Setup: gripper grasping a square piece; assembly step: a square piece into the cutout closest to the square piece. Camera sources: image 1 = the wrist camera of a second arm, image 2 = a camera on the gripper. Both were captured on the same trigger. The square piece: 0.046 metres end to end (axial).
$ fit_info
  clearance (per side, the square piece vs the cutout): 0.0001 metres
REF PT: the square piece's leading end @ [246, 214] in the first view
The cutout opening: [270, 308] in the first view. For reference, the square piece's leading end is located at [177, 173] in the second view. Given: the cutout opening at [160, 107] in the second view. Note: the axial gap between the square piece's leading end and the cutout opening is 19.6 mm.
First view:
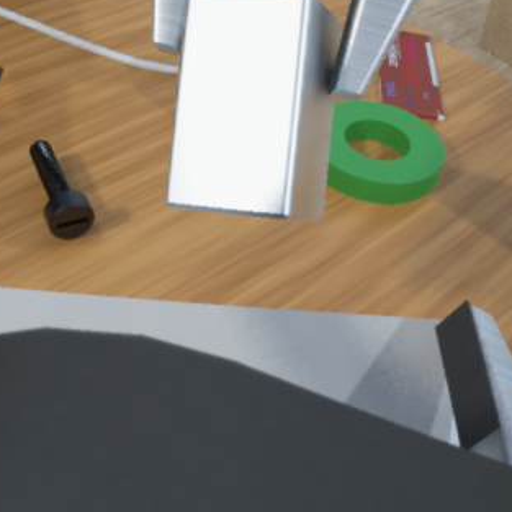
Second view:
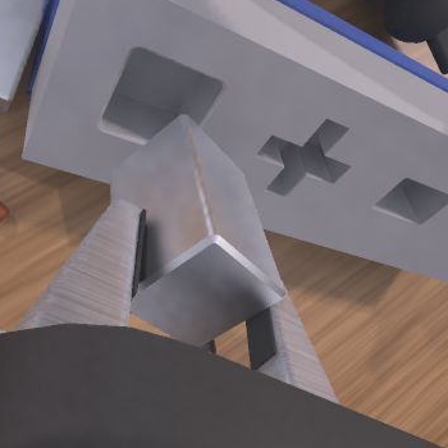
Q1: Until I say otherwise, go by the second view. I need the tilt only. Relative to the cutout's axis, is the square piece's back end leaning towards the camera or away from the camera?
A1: towards

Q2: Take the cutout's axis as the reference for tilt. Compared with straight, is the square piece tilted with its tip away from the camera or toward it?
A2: It's tilted with its tip away from the camera.

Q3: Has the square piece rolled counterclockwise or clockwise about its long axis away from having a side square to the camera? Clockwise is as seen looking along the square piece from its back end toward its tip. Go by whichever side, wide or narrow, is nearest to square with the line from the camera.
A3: counterclockwise

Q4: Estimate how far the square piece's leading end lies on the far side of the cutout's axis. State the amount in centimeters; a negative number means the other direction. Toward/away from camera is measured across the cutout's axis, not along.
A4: 0.75

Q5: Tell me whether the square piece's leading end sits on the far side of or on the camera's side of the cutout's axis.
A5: far side

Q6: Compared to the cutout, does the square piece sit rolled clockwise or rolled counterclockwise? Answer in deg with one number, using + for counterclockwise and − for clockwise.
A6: -24

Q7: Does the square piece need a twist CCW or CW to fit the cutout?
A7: It needs a 24° twist CCW.

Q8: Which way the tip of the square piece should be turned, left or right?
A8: It should be turned to the right.

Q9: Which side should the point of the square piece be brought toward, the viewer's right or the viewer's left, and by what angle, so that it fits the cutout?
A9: The viewer's right, 3°

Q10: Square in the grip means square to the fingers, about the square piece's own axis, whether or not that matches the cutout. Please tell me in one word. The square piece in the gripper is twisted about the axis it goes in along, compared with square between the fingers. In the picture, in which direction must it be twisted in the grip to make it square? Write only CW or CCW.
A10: CCW

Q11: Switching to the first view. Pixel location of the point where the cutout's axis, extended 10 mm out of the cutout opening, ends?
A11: [274, 260]

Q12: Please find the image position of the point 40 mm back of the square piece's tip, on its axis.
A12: [265, 30]

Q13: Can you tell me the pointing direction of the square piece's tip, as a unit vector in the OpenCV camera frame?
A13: [-0.10, 0.99, 0.04]

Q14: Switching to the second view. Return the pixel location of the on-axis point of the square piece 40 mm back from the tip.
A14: [199, 280]

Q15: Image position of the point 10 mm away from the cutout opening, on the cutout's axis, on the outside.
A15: [162, 129]

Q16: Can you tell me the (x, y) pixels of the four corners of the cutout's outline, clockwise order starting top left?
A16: [134, 47], [226, 85], [181, 155], [98, 127]

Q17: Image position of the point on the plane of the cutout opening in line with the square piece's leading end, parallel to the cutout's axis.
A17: [171, 127]

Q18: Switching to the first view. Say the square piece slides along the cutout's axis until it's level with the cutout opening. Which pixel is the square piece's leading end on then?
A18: [239, 306]
